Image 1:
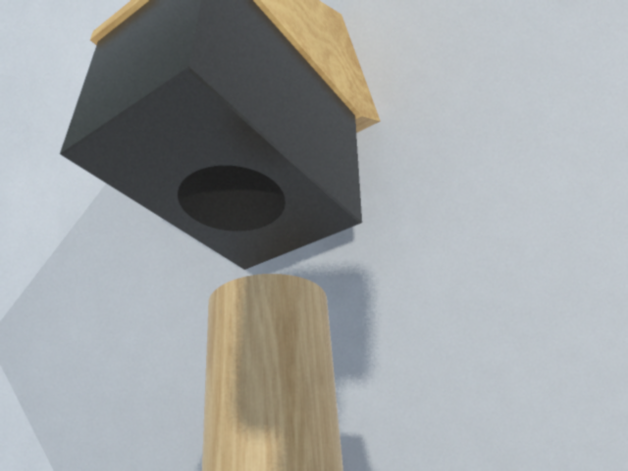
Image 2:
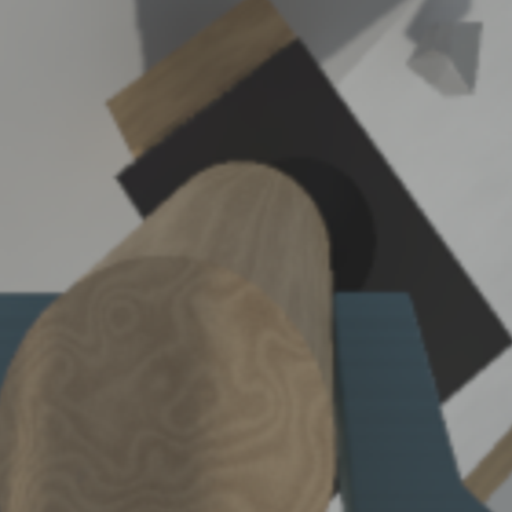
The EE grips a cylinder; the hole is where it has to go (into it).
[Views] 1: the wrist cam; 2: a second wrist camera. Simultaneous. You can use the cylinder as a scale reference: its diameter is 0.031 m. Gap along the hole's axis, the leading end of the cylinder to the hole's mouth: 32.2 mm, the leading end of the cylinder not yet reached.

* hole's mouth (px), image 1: (231, 200)
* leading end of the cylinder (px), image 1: (268, 303)
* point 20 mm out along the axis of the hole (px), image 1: (226, 259)
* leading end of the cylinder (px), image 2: (241, 256)
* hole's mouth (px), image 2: (300, 237)
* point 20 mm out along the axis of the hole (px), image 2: (305, 256)
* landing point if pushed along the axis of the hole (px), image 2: (243, 225)
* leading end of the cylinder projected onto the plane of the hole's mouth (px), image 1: (272, 205)
